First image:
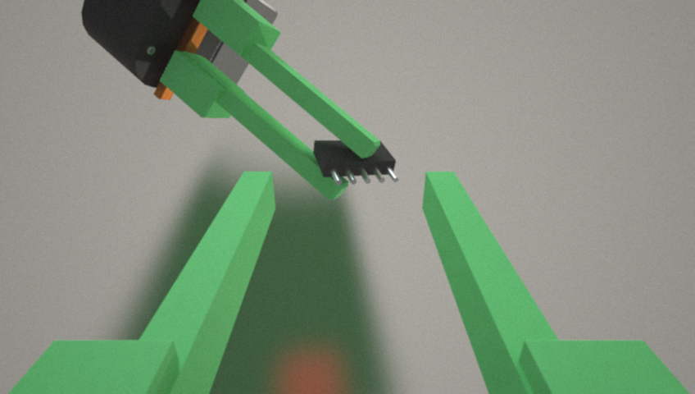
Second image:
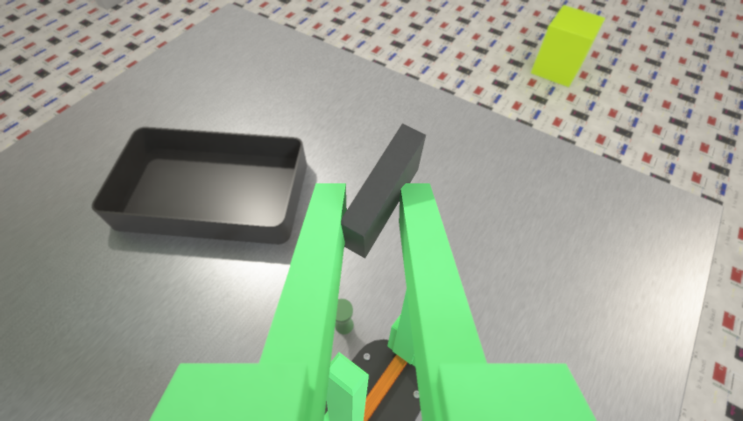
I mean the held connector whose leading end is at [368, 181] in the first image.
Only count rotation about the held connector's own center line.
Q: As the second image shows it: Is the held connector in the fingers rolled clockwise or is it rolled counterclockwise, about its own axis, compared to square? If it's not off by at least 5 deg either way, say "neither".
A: clockwise
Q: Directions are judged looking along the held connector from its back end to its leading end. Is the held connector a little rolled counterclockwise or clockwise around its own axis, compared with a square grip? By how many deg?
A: 30 deg clockwise
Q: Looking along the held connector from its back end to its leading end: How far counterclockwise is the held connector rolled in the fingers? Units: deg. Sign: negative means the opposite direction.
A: -30
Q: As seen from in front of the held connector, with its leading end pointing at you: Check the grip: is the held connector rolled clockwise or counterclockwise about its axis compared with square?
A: counterclockwise
